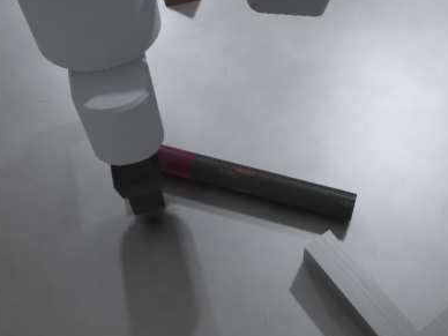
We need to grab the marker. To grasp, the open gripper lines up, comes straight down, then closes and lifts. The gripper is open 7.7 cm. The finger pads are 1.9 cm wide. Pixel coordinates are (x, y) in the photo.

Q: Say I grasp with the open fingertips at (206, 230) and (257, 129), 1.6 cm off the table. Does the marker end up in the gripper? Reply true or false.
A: false
